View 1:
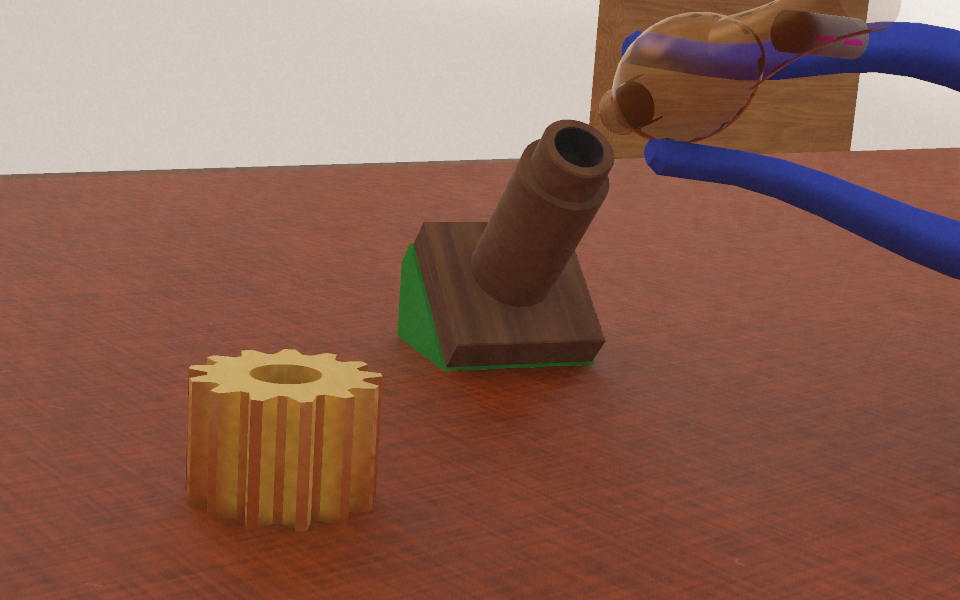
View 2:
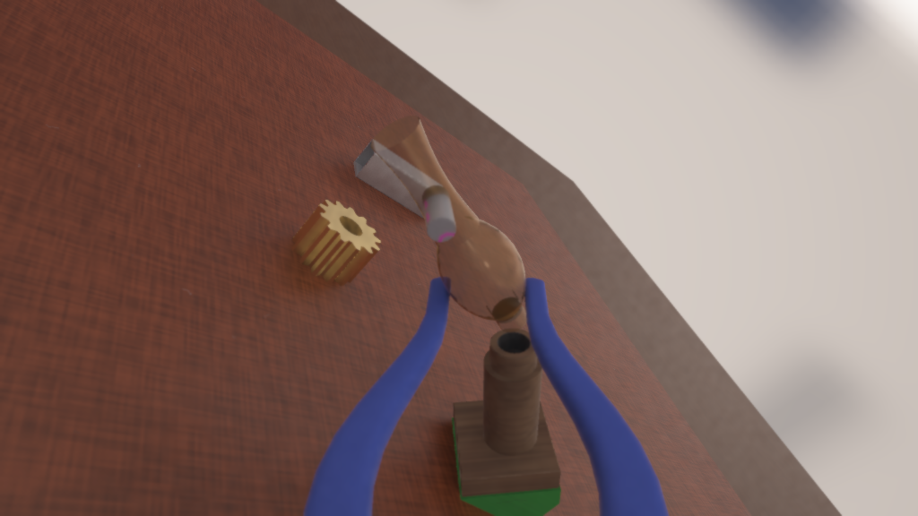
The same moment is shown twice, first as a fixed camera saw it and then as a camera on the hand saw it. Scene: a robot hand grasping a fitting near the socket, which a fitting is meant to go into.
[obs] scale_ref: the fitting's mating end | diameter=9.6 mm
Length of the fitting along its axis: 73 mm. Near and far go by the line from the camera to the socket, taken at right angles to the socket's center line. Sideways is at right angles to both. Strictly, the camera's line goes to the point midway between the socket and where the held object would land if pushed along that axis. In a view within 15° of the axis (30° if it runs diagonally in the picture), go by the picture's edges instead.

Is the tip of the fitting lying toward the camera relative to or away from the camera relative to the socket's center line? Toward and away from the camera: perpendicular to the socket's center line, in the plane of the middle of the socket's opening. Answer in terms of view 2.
Toward

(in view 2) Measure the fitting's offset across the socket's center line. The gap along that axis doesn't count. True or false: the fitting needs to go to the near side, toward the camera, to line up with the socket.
False

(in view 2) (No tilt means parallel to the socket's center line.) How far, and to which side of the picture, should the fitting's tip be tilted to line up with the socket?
24.7° to the left

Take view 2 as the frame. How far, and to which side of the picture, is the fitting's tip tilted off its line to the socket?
24.7° to the right

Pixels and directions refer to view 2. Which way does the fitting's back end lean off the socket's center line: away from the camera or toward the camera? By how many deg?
Toward, 11.0°
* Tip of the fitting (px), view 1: (618, 112)
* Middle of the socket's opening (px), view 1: (579, 147)
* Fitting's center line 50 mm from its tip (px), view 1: (776, 34)
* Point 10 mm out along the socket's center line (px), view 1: (596, 114)
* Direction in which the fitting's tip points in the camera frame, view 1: [-0.45, 0.15, 0.88]
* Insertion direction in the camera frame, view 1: [-0.30, 0.57, 0.76]
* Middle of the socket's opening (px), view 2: (513, 342)
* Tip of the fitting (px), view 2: (513, 320)
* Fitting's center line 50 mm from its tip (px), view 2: (439, 202)
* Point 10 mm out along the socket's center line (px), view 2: (514, 318)
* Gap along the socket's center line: 11.9 mm
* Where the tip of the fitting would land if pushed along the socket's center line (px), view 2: (512, 350)
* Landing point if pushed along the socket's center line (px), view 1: (596, 151)

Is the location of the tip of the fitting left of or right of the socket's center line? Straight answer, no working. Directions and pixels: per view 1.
Right

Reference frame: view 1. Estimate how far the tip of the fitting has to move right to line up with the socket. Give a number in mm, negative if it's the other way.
-3.6
